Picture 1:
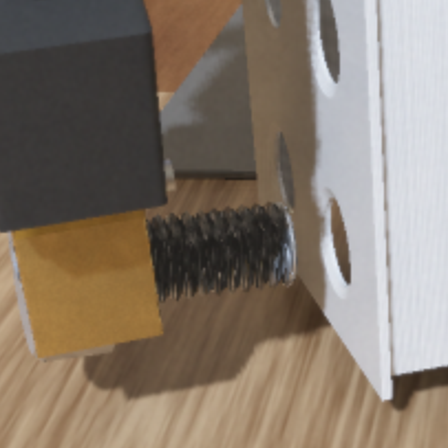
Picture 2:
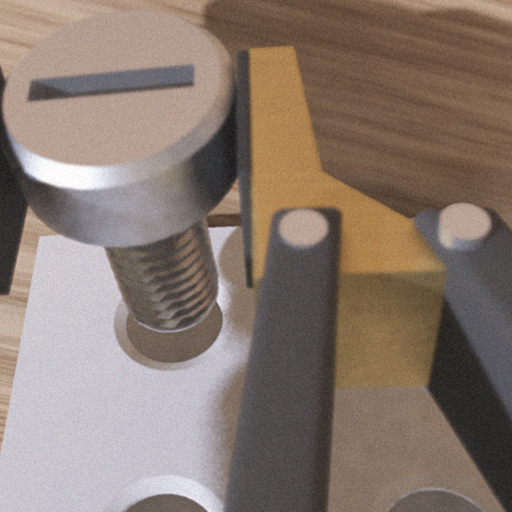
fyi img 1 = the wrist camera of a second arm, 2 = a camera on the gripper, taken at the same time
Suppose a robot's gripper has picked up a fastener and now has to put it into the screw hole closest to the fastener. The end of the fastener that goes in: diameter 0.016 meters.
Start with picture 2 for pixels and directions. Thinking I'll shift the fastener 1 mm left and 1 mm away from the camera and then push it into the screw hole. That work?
Not yet. Swing the fastener's rear end 2° right and 2° away from the camera, pivoting on its tip. Then make that move, and guide it straight in.
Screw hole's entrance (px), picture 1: x=334, y=243
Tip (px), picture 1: x=285, y=243
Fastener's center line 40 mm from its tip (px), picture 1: x=62, y=271
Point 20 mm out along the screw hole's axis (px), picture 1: x=227, y=260
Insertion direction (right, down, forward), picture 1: [0.94, -0.19, 0.28]
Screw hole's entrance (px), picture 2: x=173, y=317
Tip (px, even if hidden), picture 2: x=172, y=292
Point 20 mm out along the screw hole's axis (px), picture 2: x=157, y=244
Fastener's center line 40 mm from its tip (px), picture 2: x=122, y=123
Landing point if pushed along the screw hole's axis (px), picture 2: x=179, y=322
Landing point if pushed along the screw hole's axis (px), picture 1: x=332, y=236
